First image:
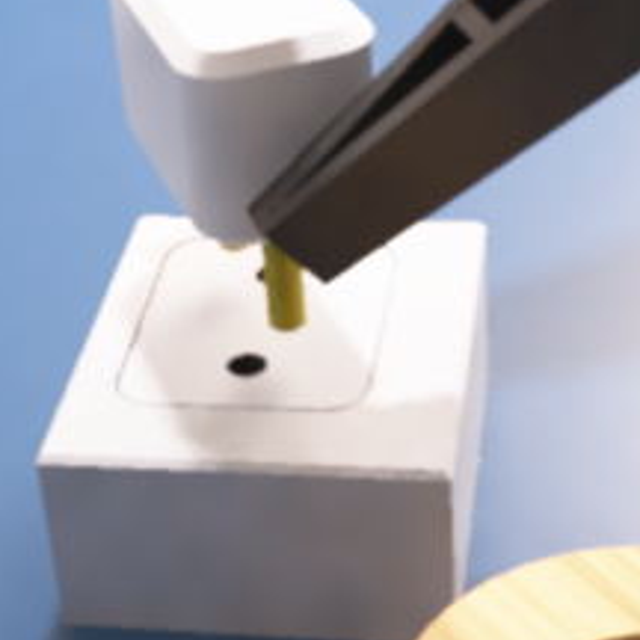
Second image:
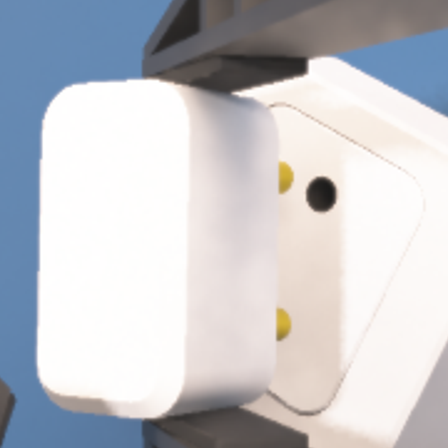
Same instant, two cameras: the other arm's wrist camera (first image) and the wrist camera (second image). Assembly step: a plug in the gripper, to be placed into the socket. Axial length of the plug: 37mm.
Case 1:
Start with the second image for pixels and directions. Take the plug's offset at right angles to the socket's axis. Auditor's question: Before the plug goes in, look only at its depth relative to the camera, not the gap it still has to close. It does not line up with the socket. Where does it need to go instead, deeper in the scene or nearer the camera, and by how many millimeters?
Deeper in the scene, 0.7 mm

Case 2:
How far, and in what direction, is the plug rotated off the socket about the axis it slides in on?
28 degrees counterclockwise

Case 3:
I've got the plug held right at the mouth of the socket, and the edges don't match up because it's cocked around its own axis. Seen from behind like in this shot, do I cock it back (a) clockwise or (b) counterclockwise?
a

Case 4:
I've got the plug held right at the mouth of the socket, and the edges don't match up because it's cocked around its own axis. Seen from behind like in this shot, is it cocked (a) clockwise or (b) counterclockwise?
b

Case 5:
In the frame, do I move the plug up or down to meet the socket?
down
